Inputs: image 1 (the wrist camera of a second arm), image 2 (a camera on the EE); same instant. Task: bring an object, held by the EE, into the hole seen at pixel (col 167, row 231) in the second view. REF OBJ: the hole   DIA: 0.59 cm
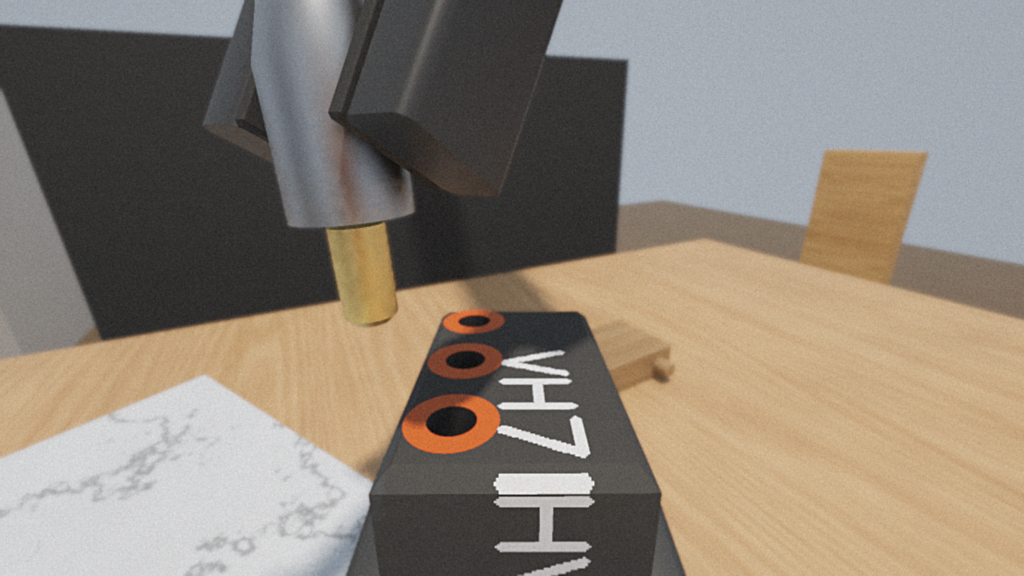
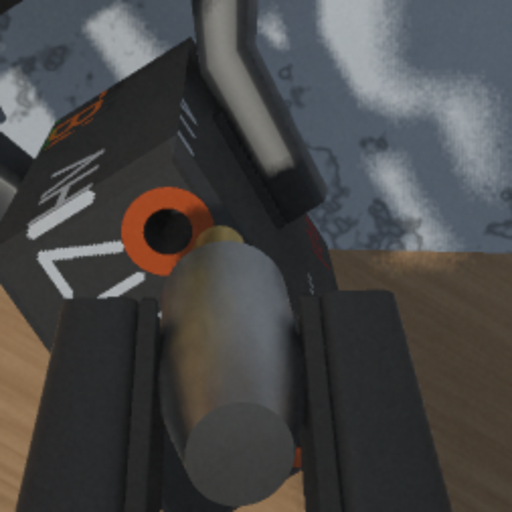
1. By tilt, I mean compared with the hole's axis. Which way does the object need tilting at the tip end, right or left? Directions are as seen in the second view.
Right

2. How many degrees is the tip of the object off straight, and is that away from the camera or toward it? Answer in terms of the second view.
2.1°, away from the camera

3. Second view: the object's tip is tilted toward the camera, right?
no

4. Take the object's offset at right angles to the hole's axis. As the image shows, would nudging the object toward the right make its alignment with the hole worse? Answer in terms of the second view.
Yes

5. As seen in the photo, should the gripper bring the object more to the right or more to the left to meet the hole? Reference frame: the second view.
It should bring it more to the left.

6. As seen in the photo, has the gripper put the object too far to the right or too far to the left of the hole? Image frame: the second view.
It has put it too far to the right.

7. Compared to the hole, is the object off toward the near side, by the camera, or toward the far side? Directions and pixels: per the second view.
Toward the near side, 4.9 mm.

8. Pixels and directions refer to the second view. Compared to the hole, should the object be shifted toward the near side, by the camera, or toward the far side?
Toward the far side, 4.9 mm.
